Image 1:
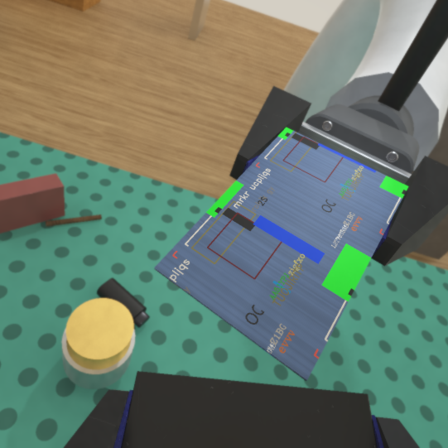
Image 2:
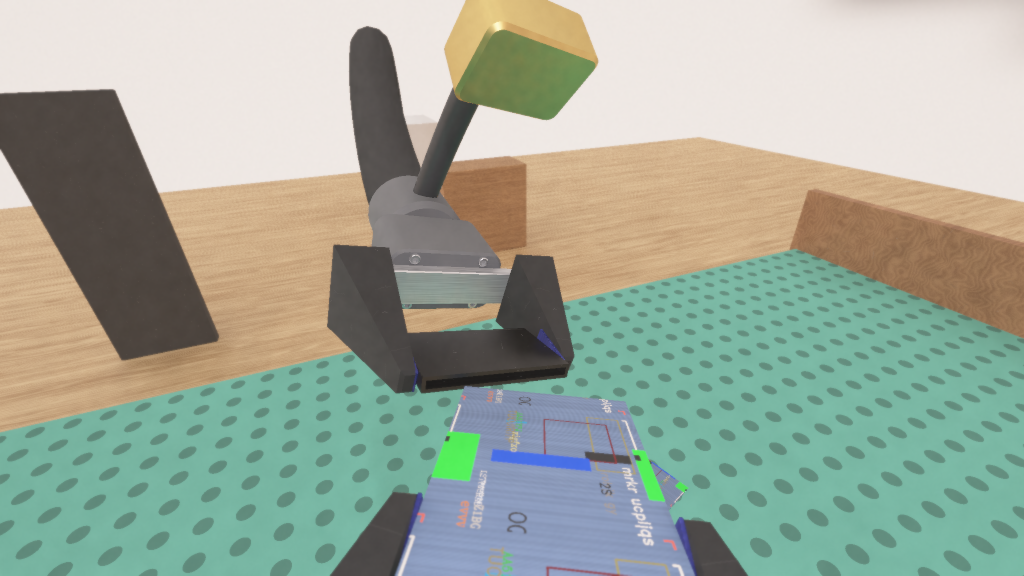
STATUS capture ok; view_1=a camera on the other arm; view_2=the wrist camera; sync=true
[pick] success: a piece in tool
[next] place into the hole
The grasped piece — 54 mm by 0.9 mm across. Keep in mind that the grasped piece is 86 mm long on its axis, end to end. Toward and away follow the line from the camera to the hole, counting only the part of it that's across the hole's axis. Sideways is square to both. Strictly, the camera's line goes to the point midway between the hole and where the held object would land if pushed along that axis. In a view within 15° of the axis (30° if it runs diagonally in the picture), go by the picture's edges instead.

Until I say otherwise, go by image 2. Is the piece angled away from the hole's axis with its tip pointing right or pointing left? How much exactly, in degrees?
Right, 20°
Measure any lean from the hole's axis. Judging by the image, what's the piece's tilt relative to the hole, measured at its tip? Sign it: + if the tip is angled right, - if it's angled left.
20°
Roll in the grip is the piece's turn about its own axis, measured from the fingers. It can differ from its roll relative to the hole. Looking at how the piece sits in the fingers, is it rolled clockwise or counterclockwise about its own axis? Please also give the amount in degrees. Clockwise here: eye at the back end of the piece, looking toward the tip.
Clockwise, 1°
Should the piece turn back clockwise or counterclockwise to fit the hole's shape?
clockwise
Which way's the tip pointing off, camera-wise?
Away from the camera.
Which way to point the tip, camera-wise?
Toward the camera.
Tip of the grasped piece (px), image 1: (223, 320)
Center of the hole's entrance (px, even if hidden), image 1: (249, 385)
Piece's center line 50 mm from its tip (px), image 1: (303, 211)
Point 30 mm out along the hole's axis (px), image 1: (251, 283)
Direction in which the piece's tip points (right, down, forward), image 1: [-0.60, 0.63, -0.49]
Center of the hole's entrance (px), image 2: (501, 377)
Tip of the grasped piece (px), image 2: (544, 394)
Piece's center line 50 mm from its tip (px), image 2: (547, 501)
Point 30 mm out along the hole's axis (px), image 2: (544, 424)
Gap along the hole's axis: 16.5 mm
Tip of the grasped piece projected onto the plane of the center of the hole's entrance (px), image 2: (521, 371)
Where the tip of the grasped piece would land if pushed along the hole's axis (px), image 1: (219, 380)
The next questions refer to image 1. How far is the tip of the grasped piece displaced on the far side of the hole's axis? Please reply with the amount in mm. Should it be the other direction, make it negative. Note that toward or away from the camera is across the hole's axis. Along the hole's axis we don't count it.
-1.8
